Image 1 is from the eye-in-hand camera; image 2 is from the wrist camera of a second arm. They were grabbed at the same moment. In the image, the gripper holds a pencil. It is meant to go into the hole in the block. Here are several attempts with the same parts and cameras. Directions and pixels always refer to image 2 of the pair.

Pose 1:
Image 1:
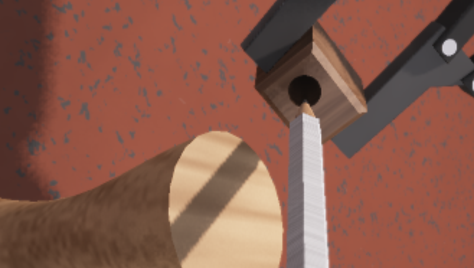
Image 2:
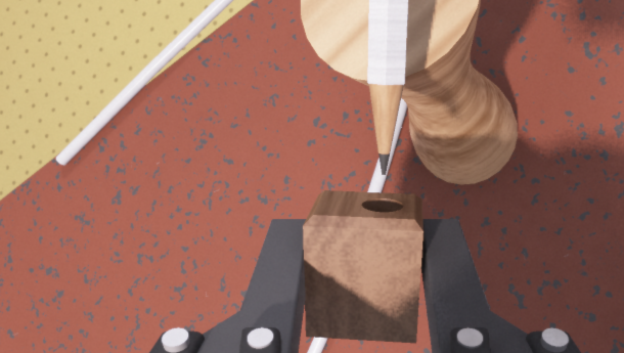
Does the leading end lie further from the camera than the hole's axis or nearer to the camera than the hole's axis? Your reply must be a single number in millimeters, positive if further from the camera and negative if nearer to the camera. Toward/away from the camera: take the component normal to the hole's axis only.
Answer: 0

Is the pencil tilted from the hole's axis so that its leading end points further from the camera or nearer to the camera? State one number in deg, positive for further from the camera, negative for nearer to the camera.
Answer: 0

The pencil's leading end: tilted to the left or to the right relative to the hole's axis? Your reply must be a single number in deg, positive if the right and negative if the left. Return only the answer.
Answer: 0

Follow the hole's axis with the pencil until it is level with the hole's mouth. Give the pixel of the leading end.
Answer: [382, 205]

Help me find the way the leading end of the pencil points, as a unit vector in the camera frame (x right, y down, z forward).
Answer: [-0.02, 0.92, 0.38]

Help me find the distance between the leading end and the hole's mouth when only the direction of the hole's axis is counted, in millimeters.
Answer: 7

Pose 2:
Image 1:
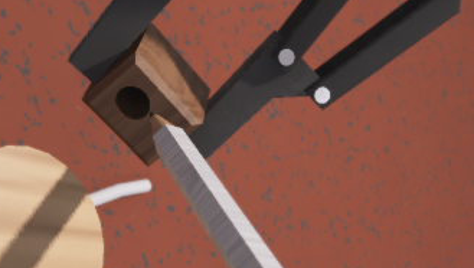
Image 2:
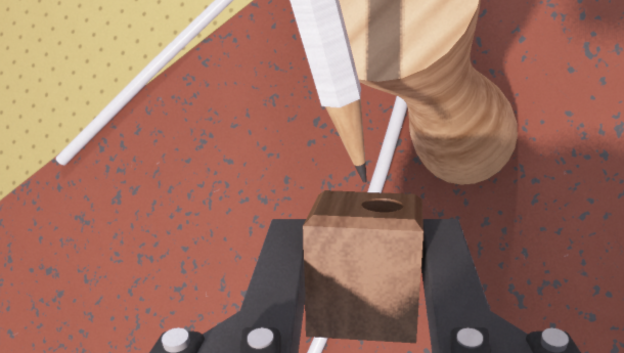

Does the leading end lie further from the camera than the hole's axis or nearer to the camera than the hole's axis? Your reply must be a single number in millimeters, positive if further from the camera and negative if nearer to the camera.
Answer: -4

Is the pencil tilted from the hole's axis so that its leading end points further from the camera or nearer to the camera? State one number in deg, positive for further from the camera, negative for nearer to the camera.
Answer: 16

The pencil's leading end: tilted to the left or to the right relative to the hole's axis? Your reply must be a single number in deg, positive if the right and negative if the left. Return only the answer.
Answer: 14

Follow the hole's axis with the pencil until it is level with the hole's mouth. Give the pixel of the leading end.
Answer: [364, 211]

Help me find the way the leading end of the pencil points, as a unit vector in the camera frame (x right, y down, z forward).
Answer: [0.22, 0.76, 0.61]

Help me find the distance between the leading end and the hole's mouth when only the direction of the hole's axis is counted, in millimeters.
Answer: 7

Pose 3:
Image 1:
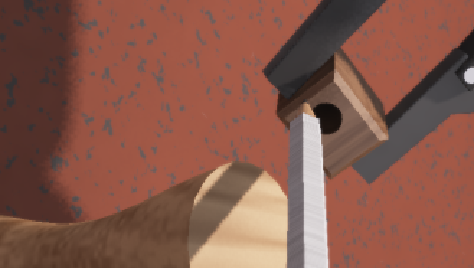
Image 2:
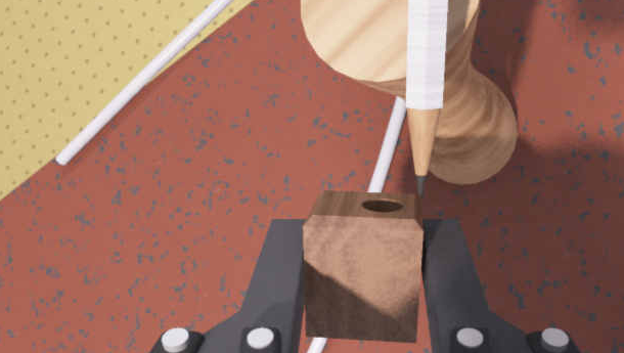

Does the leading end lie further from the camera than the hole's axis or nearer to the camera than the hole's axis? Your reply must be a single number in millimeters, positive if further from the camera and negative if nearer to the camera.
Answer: 1

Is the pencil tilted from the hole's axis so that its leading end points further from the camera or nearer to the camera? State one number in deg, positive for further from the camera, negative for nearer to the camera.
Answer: 1

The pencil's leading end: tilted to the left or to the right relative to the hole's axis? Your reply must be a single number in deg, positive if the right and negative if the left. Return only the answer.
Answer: 1

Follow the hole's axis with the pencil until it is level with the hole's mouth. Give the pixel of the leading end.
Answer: [419, 205]

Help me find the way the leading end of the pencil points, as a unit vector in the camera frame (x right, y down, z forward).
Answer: [0.00, 0.91, 0.40]

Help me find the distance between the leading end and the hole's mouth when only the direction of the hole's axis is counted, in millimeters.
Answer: 3

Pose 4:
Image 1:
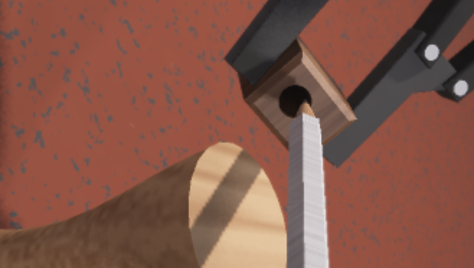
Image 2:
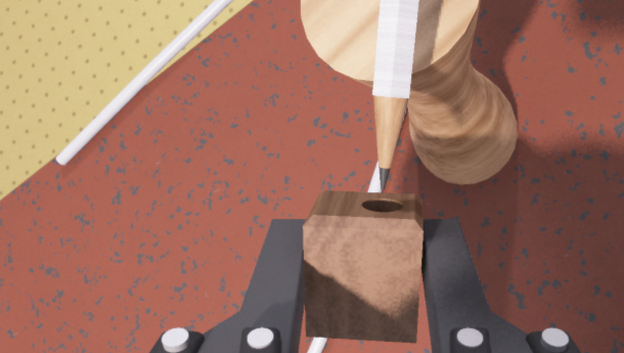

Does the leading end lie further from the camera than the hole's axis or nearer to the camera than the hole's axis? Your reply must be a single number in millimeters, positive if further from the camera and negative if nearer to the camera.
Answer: -3

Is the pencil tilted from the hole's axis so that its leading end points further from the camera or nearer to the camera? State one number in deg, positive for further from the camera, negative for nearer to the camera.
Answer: -7

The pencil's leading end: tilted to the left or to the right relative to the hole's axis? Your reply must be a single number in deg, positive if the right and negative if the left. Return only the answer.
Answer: -3

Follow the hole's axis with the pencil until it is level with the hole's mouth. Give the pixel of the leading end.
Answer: [381, 209]

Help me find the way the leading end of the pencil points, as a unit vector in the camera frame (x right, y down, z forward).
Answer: [-0.08, 0.96, 0.27]

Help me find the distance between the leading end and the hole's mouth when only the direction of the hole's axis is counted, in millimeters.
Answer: 5

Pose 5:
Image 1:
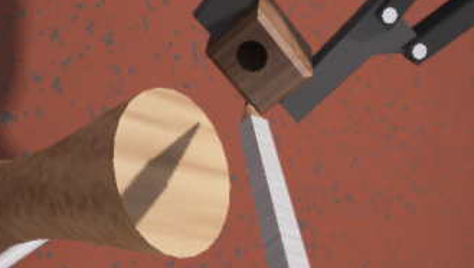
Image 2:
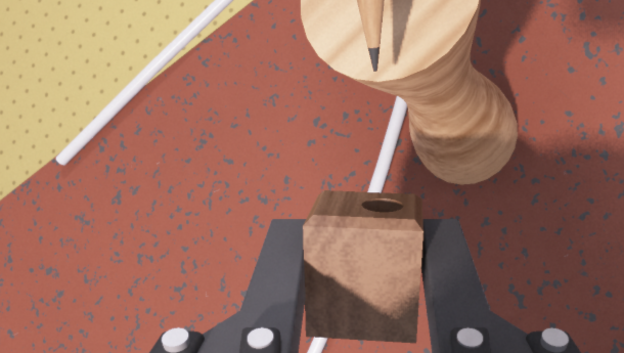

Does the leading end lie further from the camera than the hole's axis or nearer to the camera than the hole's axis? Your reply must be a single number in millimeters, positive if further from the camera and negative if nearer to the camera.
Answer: 2

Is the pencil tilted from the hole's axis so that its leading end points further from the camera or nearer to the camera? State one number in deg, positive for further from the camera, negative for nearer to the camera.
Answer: 6

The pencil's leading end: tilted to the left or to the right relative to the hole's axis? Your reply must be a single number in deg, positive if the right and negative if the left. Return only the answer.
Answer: 5

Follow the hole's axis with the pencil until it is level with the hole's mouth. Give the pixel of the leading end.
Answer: [372, 201]

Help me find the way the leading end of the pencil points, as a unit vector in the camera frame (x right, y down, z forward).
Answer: [0.08, 0.88, 0.48]

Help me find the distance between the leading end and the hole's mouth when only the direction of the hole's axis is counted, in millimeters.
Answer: 29

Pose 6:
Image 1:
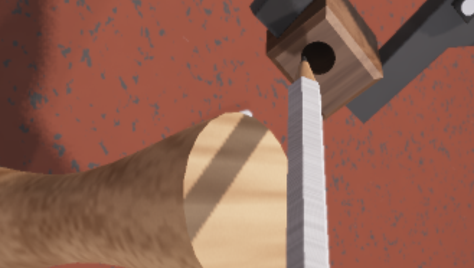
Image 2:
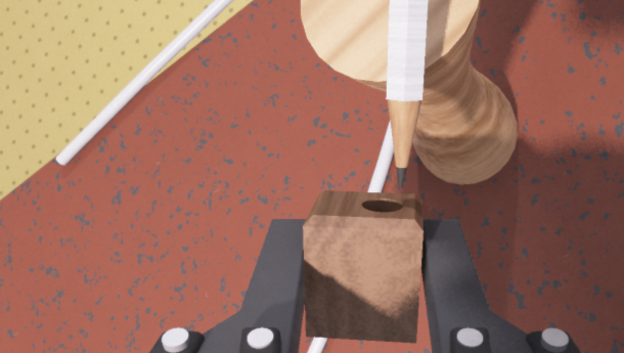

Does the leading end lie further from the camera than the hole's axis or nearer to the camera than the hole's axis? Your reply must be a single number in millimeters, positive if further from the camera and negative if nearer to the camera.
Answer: 2

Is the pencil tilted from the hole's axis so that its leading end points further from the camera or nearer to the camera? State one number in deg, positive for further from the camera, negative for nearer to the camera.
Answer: 0

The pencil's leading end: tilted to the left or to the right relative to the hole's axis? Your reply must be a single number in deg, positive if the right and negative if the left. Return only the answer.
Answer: 0

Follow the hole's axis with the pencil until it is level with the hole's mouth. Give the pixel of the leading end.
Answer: [399, 203]

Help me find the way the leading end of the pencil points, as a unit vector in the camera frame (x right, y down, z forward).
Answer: [-0.02, 0.92, 0.38]

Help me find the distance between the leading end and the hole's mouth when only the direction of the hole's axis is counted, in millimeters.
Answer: 4
